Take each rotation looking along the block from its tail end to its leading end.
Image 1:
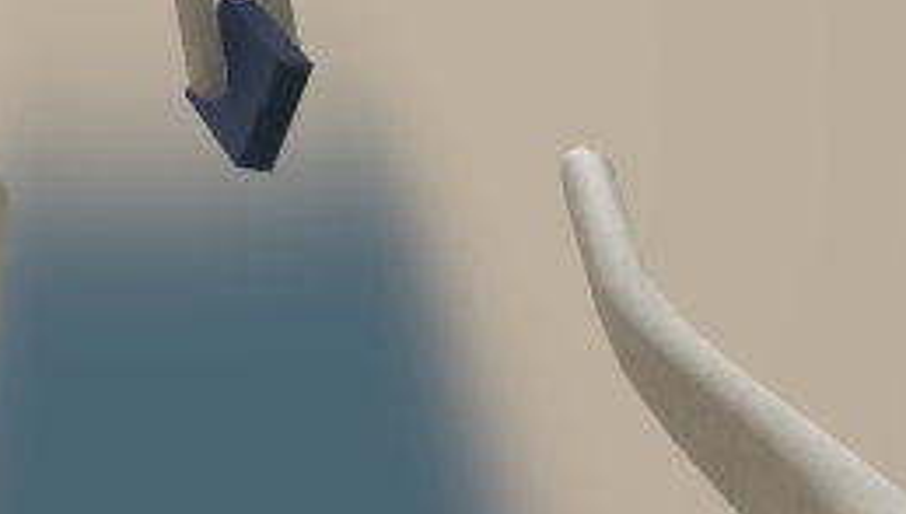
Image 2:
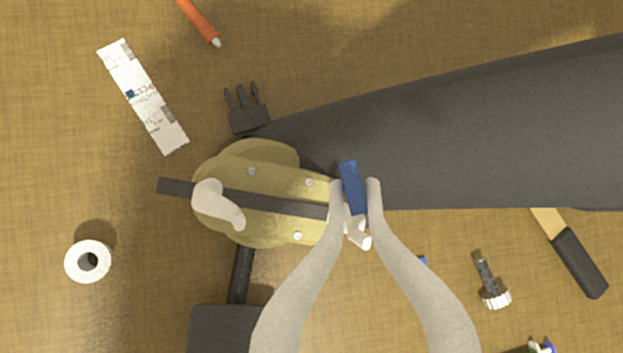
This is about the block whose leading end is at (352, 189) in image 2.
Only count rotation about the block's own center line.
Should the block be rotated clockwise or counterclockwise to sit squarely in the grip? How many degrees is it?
clockwise, 11°
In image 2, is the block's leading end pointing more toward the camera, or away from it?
away
